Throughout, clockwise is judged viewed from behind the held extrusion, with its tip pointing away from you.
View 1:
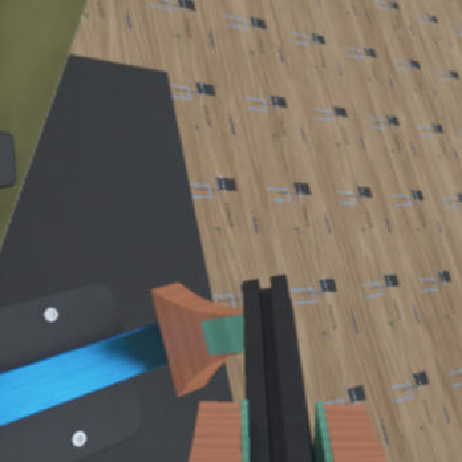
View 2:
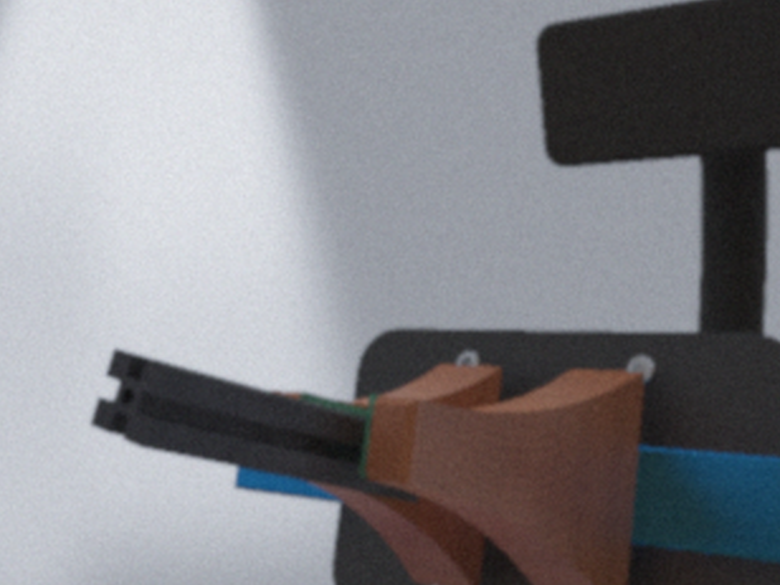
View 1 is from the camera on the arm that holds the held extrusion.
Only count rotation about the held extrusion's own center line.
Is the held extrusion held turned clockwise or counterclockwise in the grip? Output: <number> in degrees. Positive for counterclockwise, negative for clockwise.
12
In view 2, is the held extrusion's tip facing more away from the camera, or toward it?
toward
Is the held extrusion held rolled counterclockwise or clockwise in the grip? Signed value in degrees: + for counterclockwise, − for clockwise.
12
